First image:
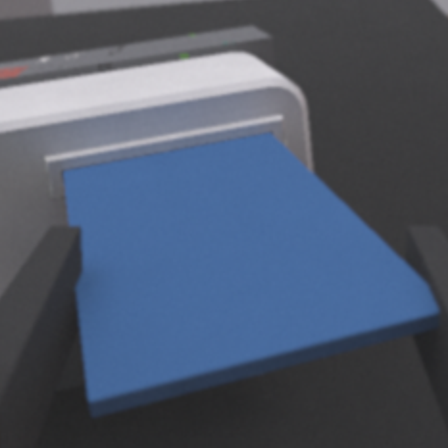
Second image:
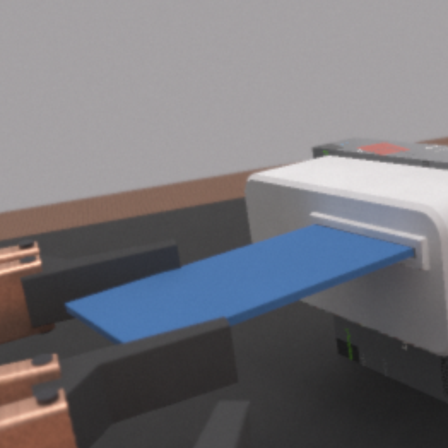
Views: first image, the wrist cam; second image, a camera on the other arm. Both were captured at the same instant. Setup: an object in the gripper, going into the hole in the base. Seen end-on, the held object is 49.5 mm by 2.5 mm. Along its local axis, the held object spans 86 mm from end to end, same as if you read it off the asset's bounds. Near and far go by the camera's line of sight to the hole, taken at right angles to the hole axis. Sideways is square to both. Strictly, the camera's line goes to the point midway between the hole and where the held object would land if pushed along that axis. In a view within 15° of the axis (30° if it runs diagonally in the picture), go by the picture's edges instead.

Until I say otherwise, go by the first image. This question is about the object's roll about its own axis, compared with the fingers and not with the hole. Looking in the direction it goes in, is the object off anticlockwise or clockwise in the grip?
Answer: anticlockwise
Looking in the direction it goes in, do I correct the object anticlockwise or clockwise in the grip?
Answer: clockwise
